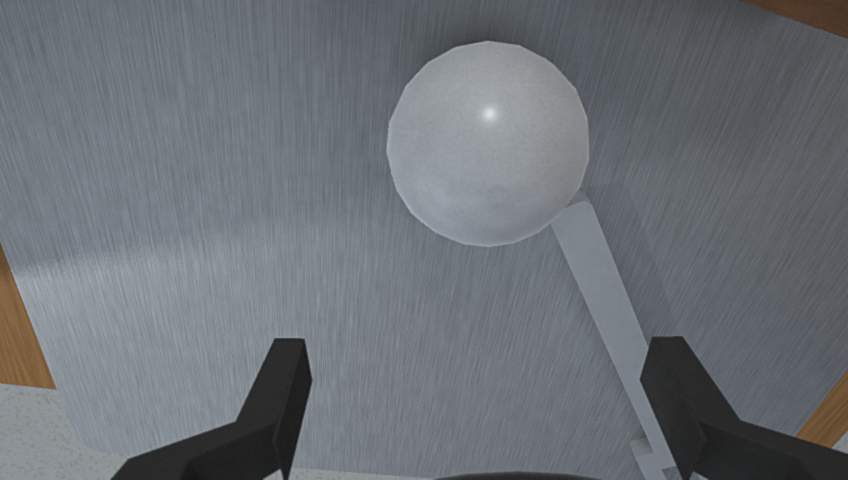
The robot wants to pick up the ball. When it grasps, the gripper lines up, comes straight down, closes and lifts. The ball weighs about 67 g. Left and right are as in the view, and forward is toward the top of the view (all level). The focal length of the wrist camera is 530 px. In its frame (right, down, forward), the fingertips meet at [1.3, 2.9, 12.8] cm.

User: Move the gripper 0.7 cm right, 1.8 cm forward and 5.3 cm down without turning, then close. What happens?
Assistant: It's held firmly, and lifts cleanly.

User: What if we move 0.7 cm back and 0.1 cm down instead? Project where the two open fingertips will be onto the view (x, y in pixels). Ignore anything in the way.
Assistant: [312, 375] and [637, 373]

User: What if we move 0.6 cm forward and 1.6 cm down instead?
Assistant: [317, 298] and [629, 296]
